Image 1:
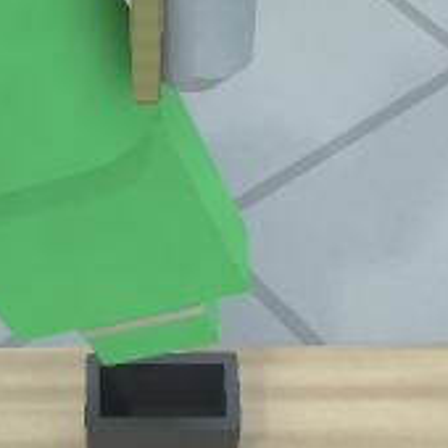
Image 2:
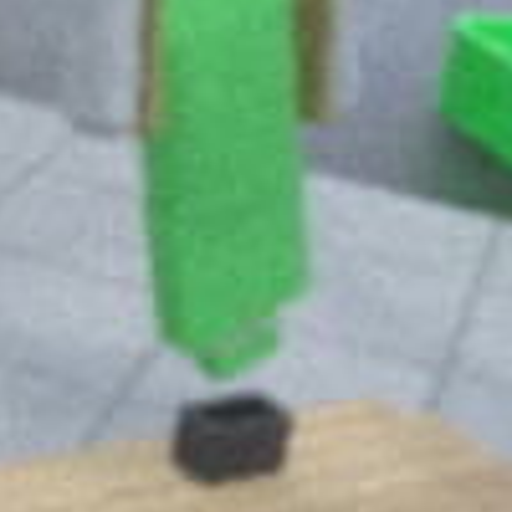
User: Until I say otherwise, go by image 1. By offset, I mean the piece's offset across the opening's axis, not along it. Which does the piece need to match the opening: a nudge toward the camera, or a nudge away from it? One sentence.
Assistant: It needs a nudge toward the camera.
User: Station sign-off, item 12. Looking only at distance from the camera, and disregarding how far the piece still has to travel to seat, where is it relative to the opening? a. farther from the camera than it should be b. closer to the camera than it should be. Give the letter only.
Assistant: a
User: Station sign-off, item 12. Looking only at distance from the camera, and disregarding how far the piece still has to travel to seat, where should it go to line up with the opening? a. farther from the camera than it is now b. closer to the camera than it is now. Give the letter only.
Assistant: b
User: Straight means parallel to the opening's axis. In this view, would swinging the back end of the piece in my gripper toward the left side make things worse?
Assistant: Yes
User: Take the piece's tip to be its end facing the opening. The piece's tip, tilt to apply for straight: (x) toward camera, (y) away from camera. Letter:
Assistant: x
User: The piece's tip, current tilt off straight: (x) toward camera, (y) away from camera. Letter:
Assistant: y
